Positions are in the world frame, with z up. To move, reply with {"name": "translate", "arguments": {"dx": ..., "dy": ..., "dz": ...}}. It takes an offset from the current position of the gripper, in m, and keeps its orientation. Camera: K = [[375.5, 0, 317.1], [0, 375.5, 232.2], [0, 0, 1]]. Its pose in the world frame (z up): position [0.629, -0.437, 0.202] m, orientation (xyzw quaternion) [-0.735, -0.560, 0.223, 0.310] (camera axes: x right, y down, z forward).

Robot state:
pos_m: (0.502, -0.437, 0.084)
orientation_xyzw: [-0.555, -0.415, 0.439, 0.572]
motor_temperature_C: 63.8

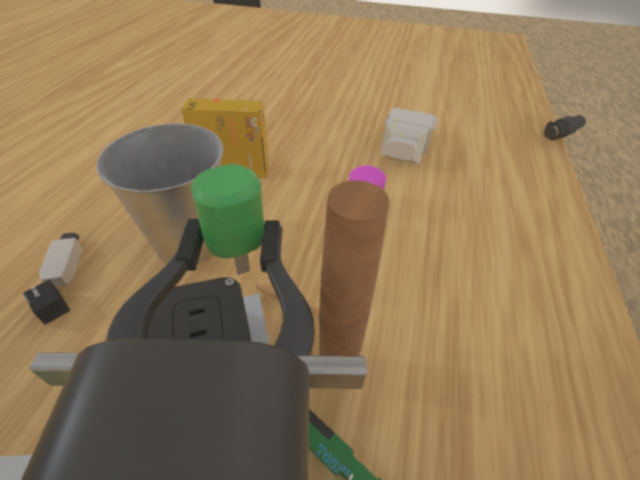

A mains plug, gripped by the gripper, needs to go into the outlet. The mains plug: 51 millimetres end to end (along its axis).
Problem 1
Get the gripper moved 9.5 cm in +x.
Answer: {"name": "translate", "arguments": {"dx": 0.095, "dy": 0.000, "dz": 0.000}}
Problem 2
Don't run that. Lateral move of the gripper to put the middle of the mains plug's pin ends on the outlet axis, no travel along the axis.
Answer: {"name": "translate", "arguments": {"dx": 0.013, "dy": -0.025, "dz": 0.000}}
